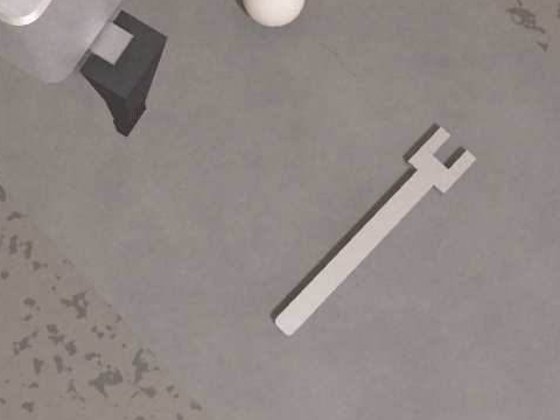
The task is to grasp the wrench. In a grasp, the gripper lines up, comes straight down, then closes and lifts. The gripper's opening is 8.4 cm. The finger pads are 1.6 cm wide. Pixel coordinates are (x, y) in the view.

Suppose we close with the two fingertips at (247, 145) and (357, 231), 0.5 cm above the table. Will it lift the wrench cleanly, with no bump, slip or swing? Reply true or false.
false
